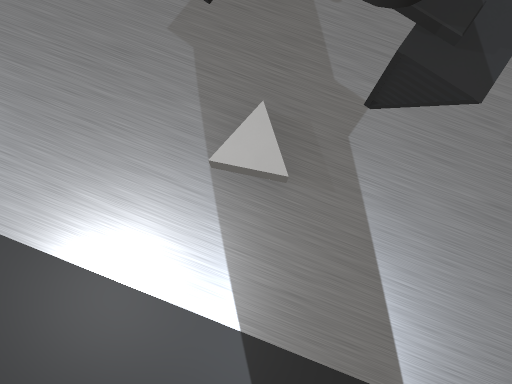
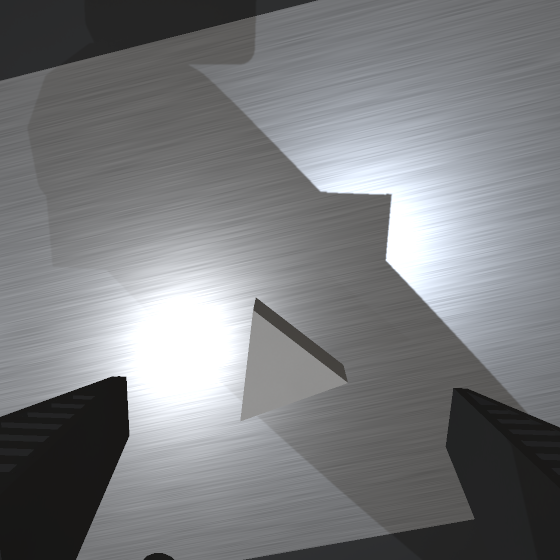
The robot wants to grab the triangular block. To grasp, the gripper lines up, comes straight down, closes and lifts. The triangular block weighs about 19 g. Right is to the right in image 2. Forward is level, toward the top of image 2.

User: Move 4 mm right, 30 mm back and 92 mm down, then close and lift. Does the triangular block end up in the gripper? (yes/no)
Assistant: yes

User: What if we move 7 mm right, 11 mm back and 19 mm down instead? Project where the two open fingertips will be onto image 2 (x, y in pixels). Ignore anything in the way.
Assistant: (175, 406) and (450, 416)

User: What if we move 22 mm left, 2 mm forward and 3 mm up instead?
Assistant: (35, 405) and (364, 416)
